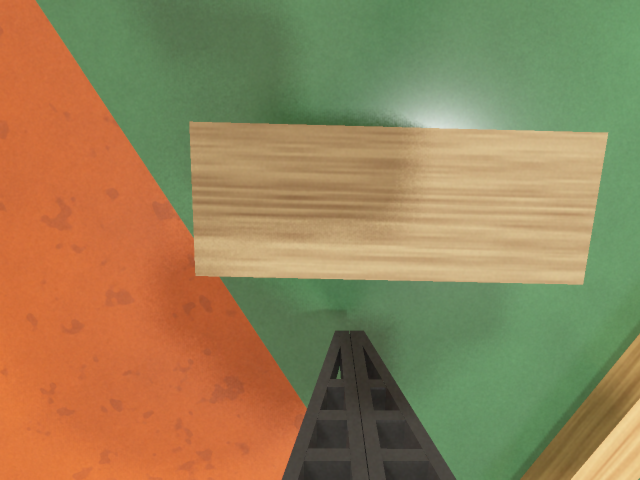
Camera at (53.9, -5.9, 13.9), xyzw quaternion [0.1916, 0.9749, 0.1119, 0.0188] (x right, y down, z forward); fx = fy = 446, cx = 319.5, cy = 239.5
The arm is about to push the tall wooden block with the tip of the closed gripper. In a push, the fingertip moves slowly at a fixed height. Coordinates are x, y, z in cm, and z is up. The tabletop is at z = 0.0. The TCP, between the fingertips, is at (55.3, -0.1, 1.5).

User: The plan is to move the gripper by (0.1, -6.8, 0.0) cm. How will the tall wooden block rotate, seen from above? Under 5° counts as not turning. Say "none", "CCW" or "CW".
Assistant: CW
